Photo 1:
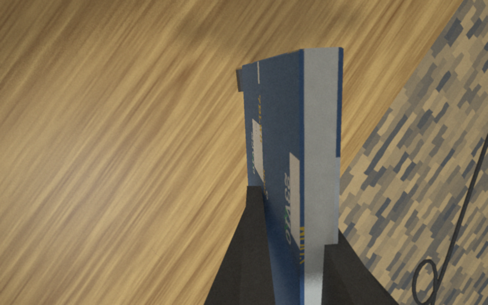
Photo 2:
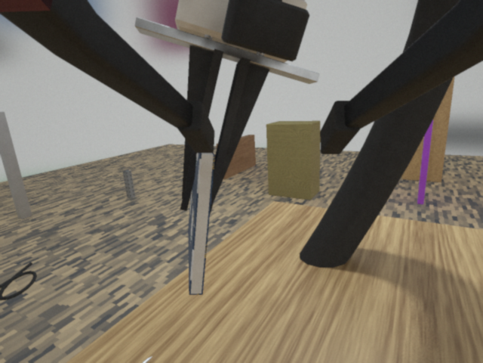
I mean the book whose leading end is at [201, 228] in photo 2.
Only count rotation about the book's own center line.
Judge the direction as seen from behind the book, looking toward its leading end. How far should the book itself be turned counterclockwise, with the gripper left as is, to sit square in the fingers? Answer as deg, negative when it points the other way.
8
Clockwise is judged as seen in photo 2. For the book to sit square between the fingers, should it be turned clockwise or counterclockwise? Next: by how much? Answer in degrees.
clockwise, 8°
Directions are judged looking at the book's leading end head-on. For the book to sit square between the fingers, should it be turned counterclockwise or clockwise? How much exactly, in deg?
clockwise, 8°
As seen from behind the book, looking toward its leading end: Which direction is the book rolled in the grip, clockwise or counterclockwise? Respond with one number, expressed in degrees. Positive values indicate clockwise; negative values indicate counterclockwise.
8
